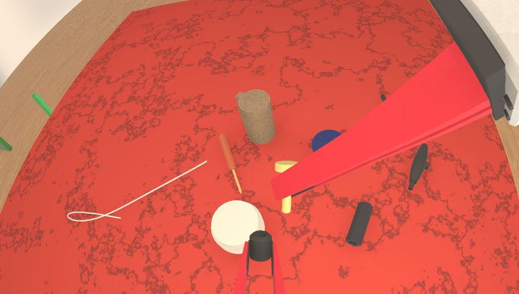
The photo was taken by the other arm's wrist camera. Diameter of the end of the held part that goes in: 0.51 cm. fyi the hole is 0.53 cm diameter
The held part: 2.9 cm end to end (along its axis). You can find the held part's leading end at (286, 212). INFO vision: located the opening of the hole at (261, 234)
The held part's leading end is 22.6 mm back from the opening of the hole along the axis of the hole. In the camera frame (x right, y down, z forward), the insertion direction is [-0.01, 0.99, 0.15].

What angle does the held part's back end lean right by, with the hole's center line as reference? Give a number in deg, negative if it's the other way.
-1
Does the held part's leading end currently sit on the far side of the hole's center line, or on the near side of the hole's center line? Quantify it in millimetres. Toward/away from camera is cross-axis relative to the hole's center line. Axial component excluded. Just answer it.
14.8 mm to the near side
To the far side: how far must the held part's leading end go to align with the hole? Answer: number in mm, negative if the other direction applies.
14.8
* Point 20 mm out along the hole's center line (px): (262, 206)
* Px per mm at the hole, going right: 1.5
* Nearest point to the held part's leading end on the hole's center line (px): (262, 202)
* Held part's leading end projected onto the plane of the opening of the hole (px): (284, 246)
